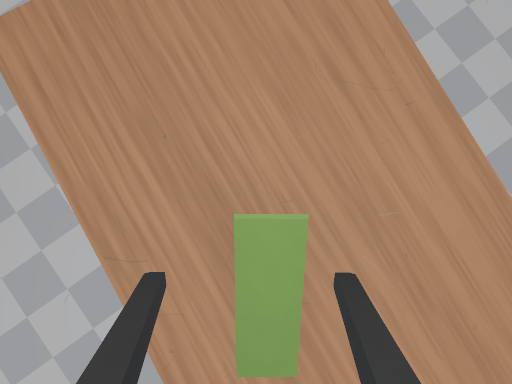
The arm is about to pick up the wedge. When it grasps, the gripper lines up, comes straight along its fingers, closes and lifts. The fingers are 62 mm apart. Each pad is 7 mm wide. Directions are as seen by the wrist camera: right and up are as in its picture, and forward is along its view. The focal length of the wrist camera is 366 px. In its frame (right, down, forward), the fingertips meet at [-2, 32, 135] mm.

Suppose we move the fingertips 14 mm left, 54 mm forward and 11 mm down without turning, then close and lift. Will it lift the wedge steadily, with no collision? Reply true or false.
false

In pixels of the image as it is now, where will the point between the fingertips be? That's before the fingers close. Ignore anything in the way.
[224, 275]

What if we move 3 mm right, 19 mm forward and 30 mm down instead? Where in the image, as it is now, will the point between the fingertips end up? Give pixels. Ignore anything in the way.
[257, 340]

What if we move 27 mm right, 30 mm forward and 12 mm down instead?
[310, 289]

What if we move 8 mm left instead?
[229, 278]
